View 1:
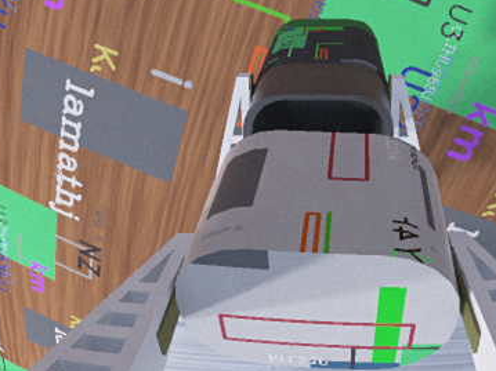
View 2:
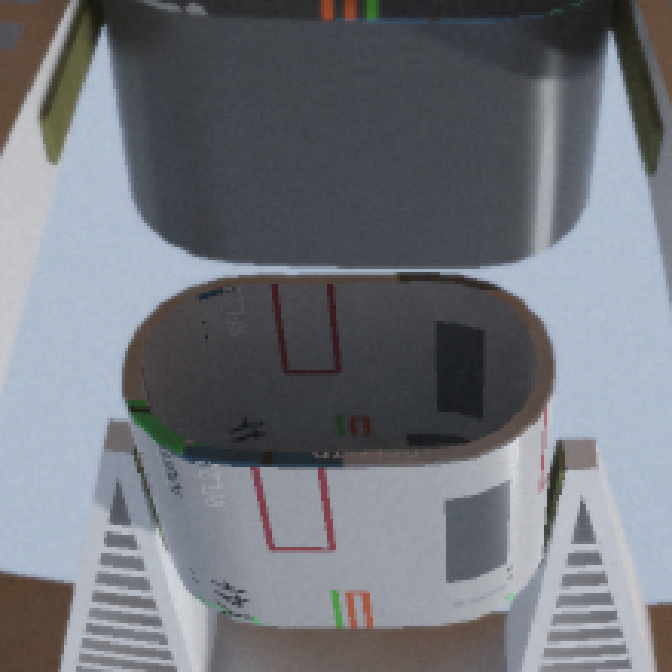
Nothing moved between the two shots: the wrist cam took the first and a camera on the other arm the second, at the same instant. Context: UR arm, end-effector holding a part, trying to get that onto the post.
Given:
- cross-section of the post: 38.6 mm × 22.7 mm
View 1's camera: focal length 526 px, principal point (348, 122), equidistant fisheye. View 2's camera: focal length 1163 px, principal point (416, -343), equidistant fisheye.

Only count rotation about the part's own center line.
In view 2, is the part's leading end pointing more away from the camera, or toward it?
toward
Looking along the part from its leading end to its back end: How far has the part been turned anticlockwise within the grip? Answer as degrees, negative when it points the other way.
2
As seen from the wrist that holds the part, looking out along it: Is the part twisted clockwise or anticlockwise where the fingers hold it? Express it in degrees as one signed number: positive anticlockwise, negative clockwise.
-2
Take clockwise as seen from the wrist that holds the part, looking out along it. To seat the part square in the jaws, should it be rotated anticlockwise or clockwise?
anticlockwise
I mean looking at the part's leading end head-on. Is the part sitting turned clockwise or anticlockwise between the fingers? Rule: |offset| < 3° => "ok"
ok
